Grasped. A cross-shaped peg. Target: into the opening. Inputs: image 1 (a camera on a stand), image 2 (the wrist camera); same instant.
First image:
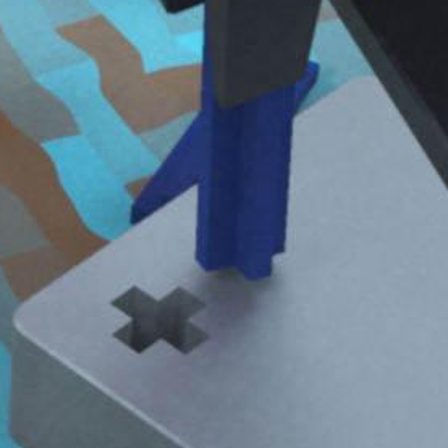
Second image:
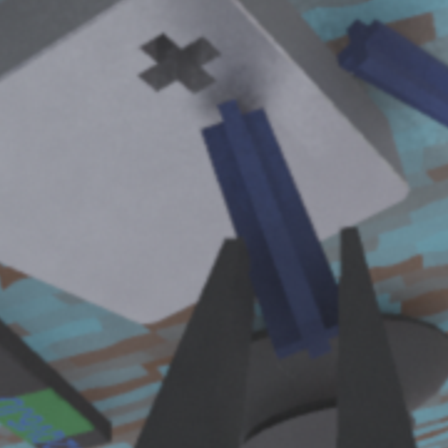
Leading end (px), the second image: (234, 124)
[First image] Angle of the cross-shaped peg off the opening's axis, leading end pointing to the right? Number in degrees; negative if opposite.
4
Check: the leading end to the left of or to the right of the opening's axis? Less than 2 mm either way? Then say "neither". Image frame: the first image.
Right
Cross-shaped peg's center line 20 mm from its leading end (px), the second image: (267, 210)
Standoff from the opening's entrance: 2.0 mm
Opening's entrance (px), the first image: (159, 319)
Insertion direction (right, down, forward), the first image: [-0.06, 0.69, 0.72]
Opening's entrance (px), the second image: (179, 64)
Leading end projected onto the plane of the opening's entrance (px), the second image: (233, 115)
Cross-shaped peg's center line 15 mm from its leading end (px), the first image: (245, 156)
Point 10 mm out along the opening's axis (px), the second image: (182, 109)
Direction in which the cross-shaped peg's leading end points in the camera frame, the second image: [-0.39, -0.73, 0.56]
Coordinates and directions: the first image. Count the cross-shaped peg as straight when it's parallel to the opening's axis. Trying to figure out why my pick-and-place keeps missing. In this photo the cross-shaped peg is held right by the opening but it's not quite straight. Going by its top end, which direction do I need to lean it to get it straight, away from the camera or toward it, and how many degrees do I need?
Toward the camera, 9°
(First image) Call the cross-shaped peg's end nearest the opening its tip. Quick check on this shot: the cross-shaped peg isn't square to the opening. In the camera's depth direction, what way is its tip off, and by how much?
Toward the camera, 9°
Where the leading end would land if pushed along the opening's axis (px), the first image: (238, 267)
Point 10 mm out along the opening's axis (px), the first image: (166, 261)
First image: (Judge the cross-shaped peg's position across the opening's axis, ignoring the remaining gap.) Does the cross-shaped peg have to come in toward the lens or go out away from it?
in
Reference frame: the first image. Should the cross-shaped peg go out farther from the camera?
No
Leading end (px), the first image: (240, 256)
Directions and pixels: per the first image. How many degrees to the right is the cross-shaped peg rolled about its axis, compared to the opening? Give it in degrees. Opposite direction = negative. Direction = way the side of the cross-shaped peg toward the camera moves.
-23
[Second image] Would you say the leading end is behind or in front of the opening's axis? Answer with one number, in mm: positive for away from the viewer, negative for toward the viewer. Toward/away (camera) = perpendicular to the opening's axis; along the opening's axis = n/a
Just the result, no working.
12.6
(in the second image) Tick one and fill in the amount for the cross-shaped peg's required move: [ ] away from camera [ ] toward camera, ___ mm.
Toward camera, 12.6 mm
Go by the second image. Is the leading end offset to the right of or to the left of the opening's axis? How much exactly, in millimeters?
Right, 7.8 mm
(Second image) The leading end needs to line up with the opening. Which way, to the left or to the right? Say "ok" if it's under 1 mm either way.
Left
